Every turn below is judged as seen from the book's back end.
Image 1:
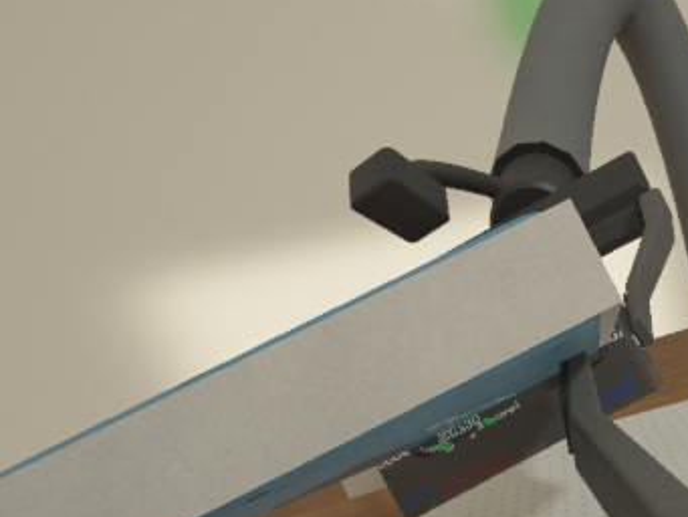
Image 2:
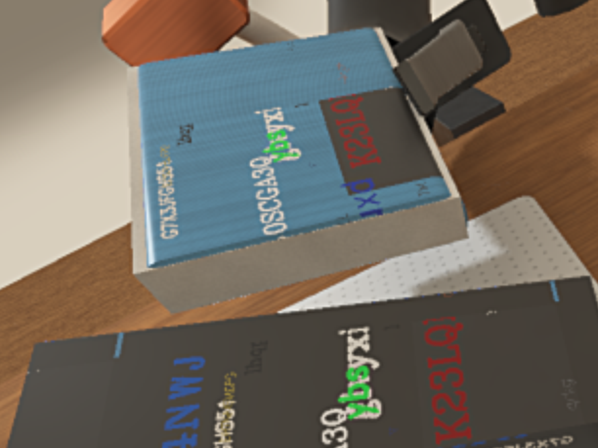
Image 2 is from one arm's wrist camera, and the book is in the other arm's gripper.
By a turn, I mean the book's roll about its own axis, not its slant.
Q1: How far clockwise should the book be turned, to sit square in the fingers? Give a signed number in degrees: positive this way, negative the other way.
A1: 20
